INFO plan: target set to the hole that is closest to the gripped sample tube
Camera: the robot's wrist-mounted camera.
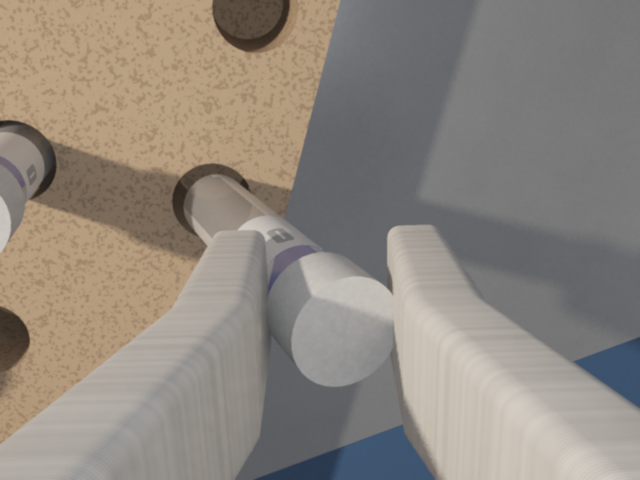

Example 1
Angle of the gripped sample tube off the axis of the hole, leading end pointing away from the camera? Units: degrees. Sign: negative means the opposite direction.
1
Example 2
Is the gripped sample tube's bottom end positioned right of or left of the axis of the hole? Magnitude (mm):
0 mm
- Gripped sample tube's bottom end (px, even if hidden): (213, 204)
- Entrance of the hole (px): (212, 201)
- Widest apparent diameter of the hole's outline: 80 px
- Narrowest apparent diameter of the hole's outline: 75 px
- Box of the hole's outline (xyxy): [172, 163, 252, 238]
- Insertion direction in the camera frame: [-0.15, -0.34, 0.93]
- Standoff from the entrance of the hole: 2 mm
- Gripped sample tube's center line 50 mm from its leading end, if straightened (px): (219, 312)
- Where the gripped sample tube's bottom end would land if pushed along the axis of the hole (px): (213, 201)
